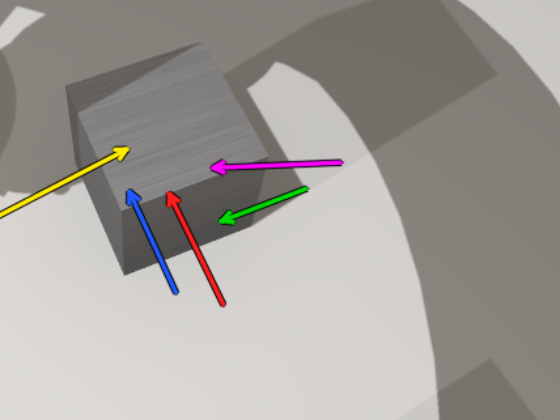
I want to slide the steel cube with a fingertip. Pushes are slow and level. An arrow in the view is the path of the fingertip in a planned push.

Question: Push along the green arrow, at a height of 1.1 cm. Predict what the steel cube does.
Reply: It slides, and turns clockwise by about 35° (seen from above).
